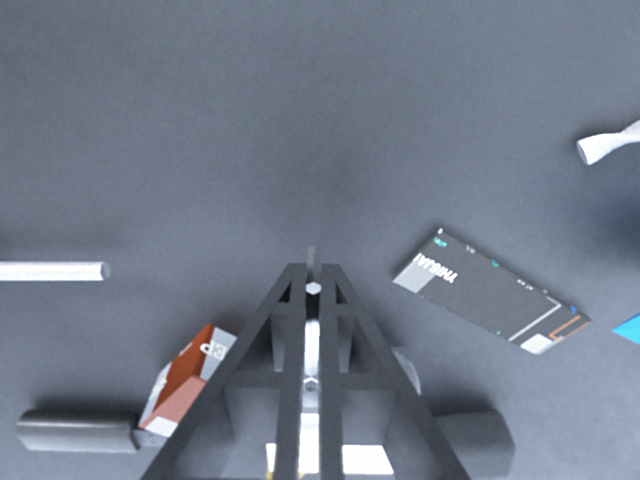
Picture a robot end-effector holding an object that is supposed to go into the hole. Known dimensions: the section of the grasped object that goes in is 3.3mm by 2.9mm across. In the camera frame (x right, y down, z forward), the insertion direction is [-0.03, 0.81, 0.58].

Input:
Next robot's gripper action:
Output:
It's lined up and straight, so slide it straight in.
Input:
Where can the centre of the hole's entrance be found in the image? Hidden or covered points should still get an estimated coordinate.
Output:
x=310, y=385
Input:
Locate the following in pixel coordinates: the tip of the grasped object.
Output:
x=311, y=371
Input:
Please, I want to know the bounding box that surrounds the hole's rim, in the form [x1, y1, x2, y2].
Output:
[304, 378, 317, 391]
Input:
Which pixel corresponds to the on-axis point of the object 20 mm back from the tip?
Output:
x=312, y=318
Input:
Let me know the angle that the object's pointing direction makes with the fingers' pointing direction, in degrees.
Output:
90
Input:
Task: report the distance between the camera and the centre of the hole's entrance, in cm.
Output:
10.4 cm
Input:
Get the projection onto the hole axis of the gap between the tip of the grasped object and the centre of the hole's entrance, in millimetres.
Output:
6.2
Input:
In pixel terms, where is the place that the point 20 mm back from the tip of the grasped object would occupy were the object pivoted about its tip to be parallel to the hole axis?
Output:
x=312, y=318
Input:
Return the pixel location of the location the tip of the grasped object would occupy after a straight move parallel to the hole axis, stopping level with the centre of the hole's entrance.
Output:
x=310, y=384
